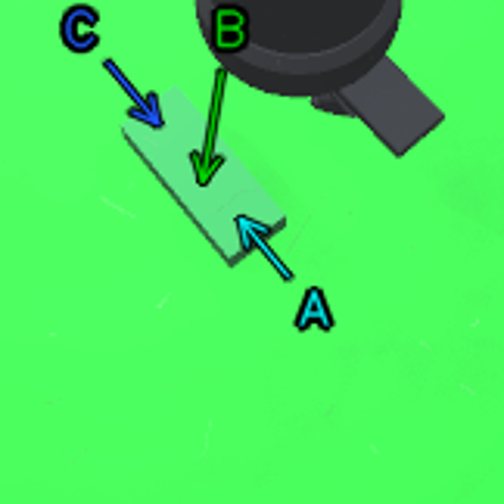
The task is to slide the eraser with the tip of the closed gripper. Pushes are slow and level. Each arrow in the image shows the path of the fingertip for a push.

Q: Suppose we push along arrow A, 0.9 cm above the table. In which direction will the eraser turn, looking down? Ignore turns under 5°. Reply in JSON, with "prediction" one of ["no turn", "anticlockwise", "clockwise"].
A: {"prediction": "no turn"}
